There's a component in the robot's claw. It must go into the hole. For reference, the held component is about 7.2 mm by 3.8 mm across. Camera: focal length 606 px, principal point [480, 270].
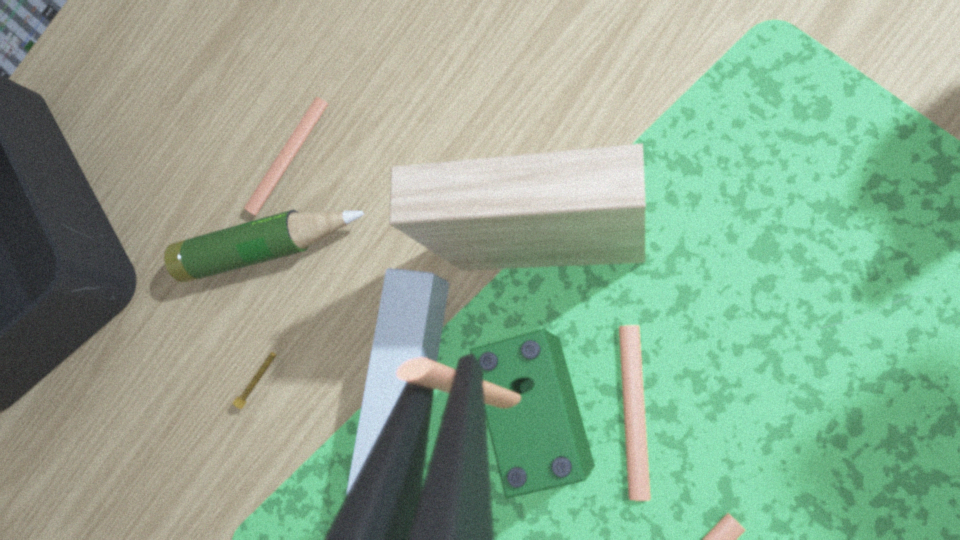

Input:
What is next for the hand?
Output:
Swing the component's rear end 5° right and 7° down in the image, pivoting on its tip. Move the component 1.2 mm left and 4.0 mm up in the image. Then slide it straight in.
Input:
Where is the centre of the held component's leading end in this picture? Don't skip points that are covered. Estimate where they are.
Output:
[508, 400]
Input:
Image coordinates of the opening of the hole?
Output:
[520, 385]
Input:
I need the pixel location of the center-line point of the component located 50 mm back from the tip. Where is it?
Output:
[433, 375]
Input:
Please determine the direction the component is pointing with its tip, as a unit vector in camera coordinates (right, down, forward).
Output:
[0.34, 0.29, 0.90]
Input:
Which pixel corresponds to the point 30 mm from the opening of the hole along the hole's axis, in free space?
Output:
[498, 385]
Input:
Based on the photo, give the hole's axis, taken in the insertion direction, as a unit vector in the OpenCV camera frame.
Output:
[0.26, 0.18, 0.95]
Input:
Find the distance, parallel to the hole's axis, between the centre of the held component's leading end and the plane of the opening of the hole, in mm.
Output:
Unclear when looking along the axis: roughly 19 to 39 mm. A look from the side would settle it.
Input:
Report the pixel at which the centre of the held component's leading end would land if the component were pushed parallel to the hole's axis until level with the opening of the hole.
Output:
[524, 399]
